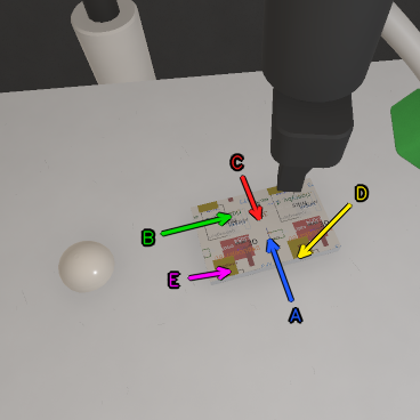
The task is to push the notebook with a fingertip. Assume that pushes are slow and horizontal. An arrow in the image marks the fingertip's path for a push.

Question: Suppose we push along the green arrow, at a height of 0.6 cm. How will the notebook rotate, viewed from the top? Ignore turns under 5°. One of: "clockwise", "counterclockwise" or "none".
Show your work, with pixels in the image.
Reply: The push goes from (162, 233) to (228, 217).
In the image, it goes mostly right.
The center of mass is at (263, 228).
The push's line passes above the center of mass.
Pushing right, above the center of mass, turns it clockwise.
Answer: clockwise
